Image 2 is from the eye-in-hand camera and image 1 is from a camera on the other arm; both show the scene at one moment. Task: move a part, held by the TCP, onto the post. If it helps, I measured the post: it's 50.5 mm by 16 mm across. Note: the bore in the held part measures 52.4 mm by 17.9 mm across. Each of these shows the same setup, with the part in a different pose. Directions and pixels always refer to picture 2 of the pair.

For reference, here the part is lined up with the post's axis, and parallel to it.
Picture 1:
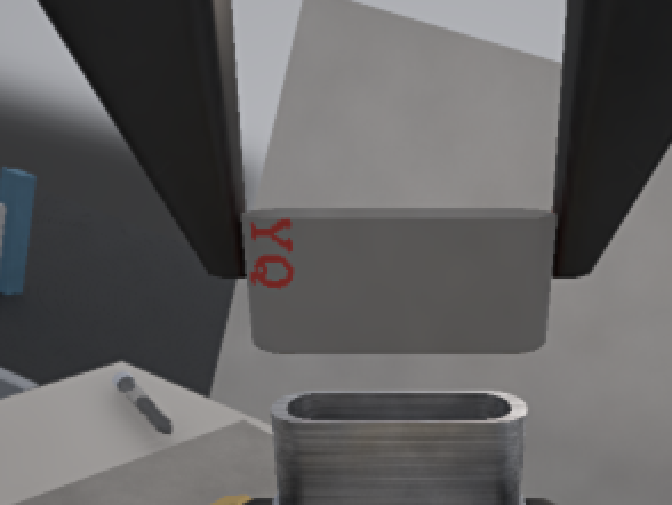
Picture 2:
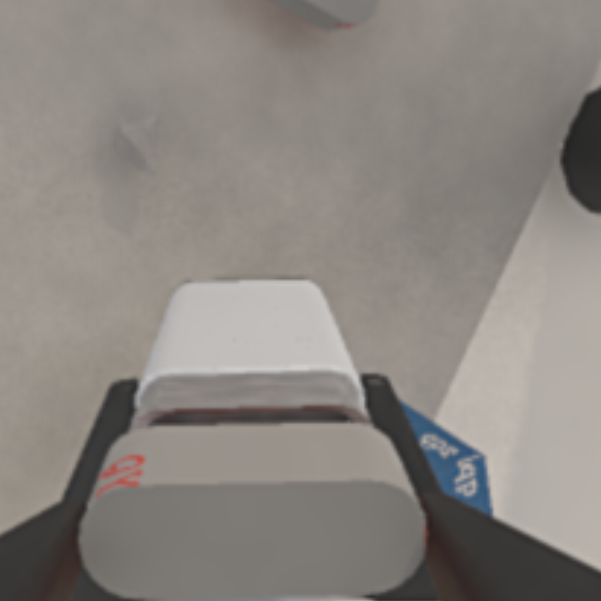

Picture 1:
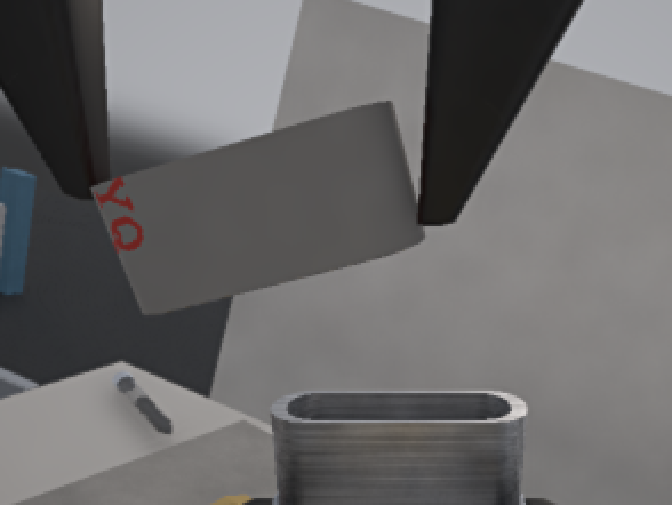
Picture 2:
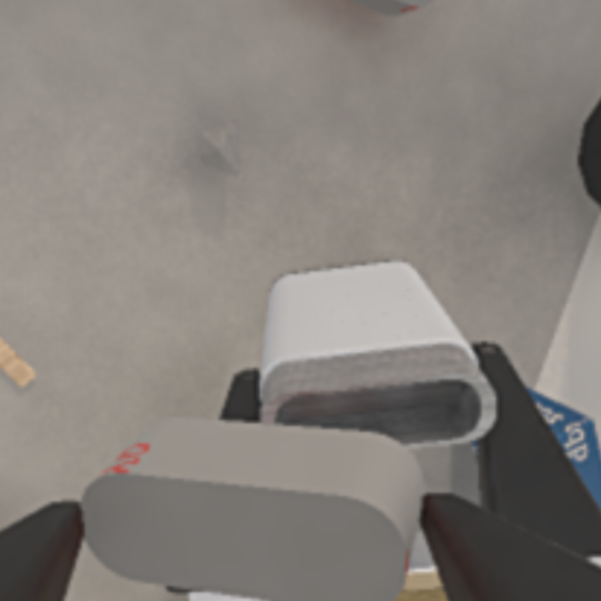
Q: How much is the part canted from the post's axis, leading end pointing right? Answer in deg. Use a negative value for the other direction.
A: +15
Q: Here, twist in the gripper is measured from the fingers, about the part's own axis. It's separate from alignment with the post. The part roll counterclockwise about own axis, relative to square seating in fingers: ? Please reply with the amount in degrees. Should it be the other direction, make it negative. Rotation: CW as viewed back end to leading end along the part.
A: +2
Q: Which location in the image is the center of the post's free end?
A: [377, 417]

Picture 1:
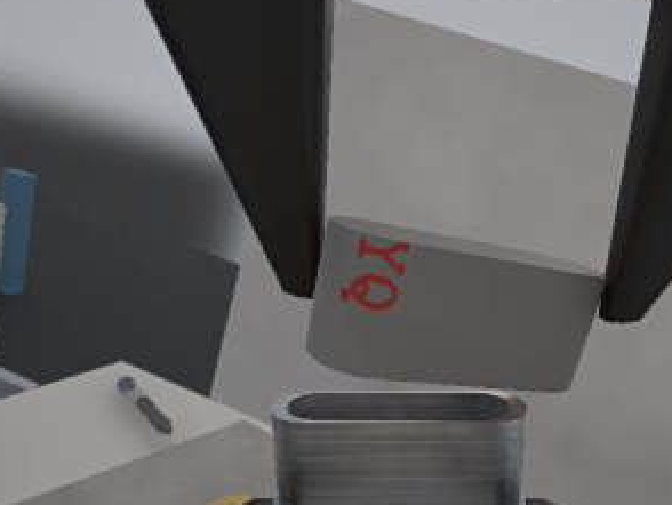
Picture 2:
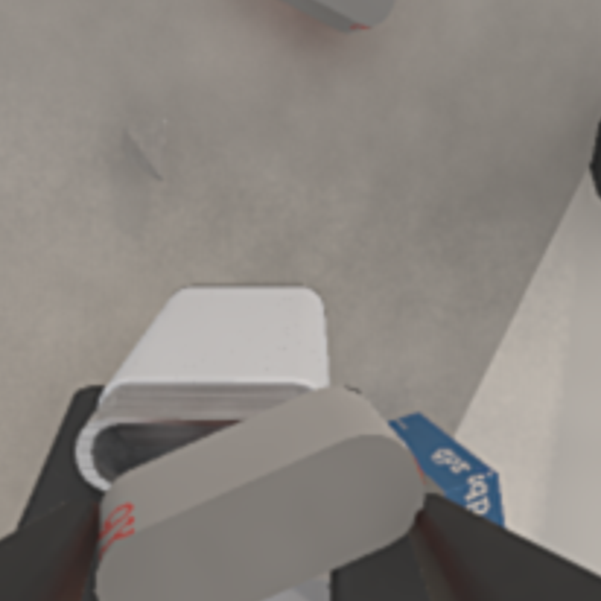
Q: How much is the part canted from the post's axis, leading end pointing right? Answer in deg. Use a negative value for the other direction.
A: -12
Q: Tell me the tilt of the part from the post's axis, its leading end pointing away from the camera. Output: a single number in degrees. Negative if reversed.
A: +4
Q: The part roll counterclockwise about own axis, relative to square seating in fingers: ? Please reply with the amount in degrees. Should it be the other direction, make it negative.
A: +21
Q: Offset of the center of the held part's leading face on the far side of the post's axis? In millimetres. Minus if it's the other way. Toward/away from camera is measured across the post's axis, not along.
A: -2.3
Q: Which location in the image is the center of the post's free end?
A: [200, 456]

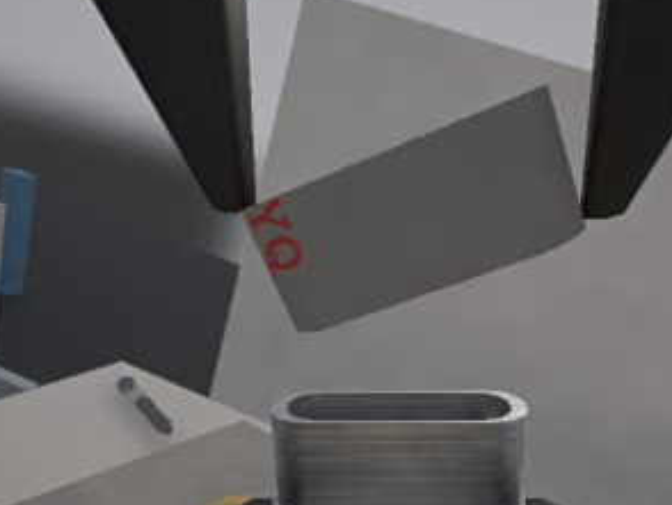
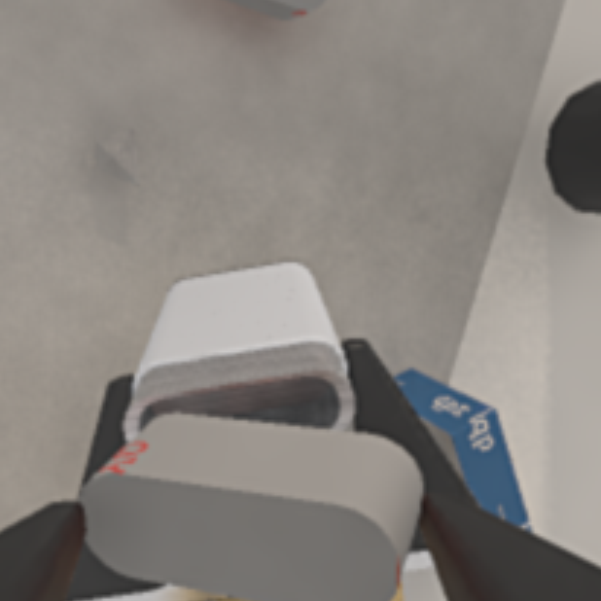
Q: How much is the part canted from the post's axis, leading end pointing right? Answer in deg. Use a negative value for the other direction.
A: +21
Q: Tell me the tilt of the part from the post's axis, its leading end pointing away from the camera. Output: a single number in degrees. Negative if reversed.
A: -4
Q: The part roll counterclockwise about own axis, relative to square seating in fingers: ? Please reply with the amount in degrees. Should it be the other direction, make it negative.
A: +2
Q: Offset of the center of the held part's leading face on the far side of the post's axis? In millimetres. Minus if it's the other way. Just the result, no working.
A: +0.5
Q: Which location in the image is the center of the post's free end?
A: [239, 417]

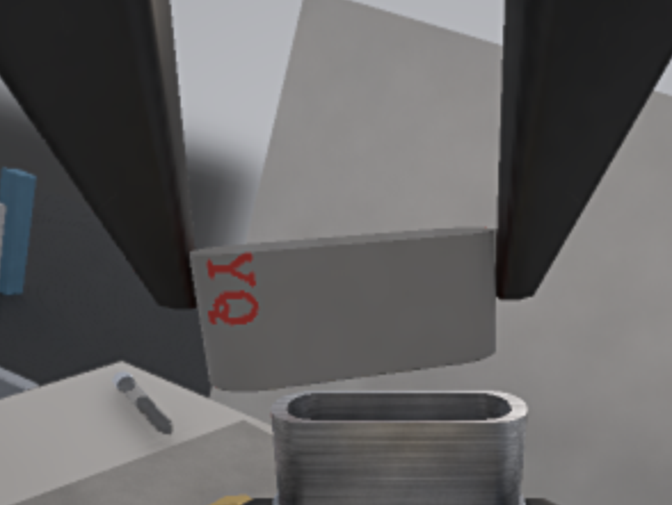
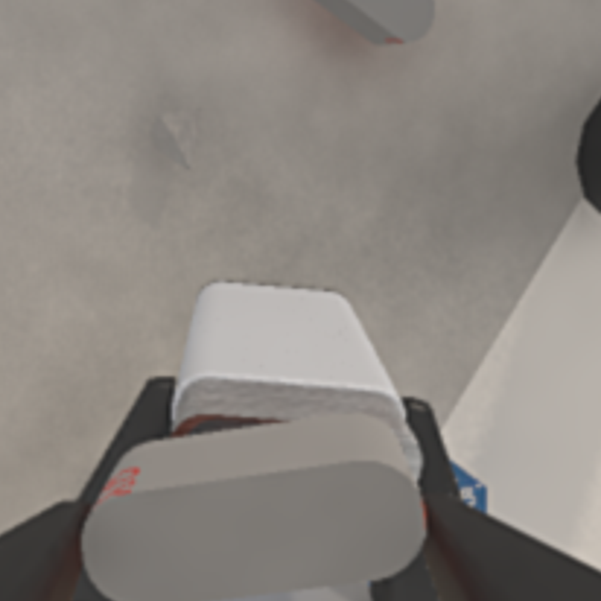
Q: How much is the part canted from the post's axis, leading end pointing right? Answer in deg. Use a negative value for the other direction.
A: +3
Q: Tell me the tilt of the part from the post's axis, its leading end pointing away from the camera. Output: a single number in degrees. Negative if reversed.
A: +4
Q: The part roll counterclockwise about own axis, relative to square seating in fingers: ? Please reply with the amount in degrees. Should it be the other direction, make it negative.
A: +9
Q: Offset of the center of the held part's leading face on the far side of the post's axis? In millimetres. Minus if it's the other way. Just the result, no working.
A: -1.0
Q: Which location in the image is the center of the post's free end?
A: [295, 458]

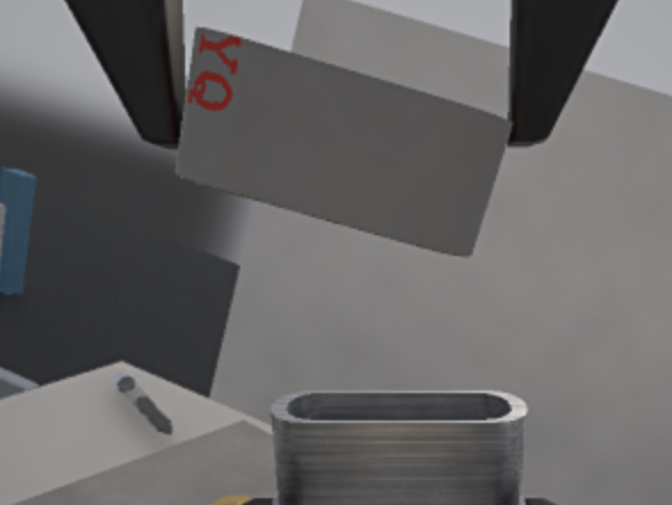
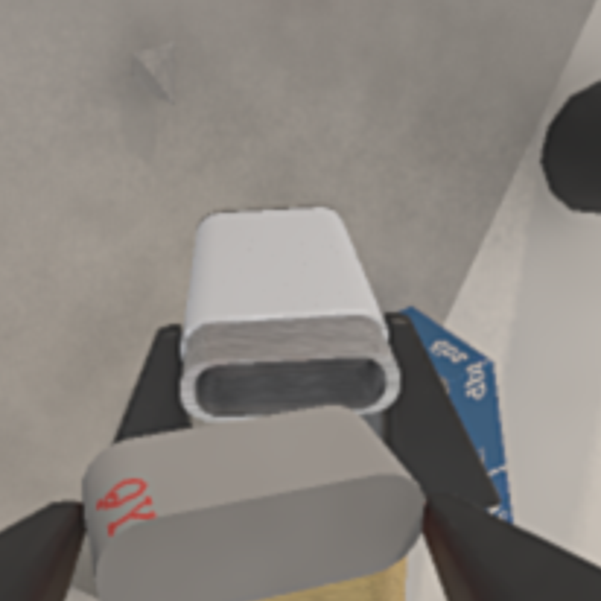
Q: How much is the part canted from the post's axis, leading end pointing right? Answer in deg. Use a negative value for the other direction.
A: -15
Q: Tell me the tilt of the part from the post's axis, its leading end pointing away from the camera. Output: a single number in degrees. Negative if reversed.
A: 0
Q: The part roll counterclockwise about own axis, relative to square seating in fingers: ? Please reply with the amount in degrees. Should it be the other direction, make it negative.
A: 0
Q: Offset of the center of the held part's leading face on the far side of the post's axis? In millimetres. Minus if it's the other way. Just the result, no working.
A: -4.1
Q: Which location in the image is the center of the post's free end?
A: [290, 387]
